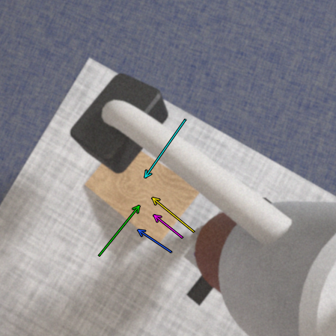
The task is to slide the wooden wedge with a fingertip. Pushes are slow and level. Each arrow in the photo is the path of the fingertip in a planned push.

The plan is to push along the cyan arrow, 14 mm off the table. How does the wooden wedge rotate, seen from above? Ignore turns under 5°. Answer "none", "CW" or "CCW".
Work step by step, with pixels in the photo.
The push goes from [185, 119] to [145, 177].
In the photo, it goes mostly down.
The center of mass is at [147, 195].
The push's line passes left of the center of mass.
Pushing down, left of the center of mass, turns it counterclockwise.
Answer: CCW
